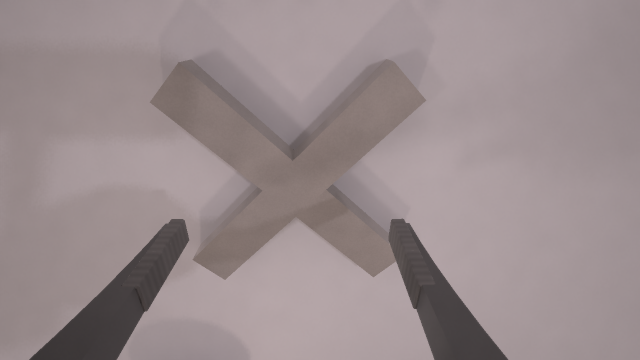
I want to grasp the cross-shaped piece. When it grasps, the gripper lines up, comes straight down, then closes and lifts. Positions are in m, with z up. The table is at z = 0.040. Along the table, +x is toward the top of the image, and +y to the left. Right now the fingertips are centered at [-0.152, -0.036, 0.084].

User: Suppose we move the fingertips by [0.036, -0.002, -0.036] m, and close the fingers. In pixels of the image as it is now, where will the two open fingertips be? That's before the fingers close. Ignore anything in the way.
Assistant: [208, 111] and [384, 112]

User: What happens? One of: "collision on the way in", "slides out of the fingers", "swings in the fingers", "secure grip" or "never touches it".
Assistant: collision on the way in

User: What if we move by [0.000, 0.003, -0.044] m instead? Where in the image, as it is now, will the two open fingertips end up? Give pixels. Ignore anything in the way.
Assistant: [214, 178] and [364, 178]

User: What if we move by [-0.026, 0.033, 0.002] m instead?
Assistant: [116, 284] and [304, 283]
